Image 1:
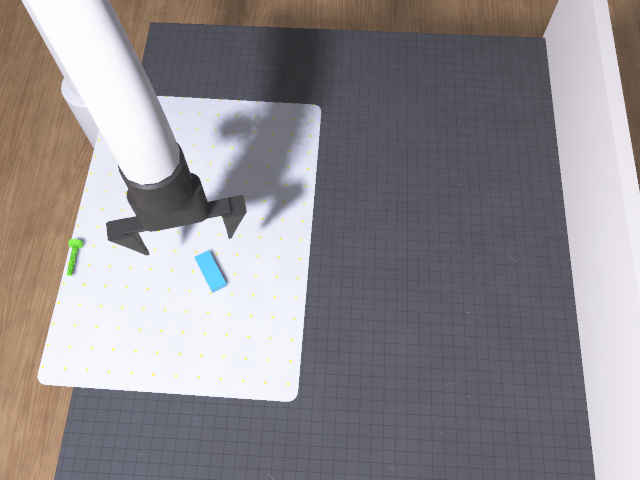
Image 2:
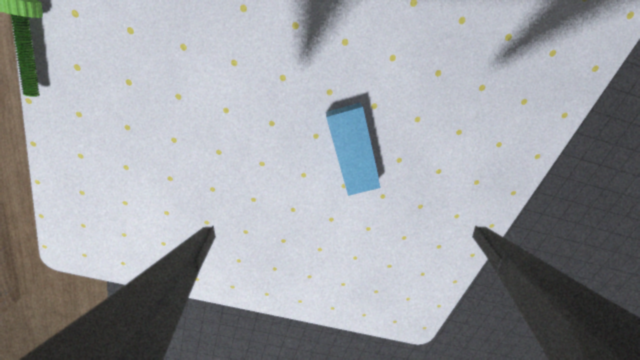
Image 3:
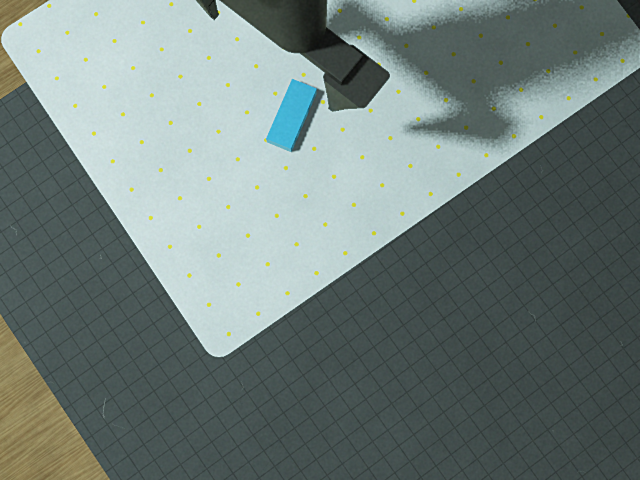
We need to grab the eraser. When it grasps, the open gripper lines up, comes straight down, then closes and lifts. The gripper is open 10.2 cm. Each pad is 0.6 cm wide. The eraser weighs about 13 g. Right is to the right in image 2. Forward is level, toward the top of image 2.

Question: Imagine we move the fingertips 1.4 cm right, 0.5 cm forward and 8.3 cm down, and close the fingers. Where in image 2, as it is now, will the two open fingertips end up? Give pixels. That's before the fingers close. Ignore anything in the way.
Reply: [274, 146] and [438, 146]

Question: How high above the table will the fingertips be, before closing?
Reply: 1.5 cm

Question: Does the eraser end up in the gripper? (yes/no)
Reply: no
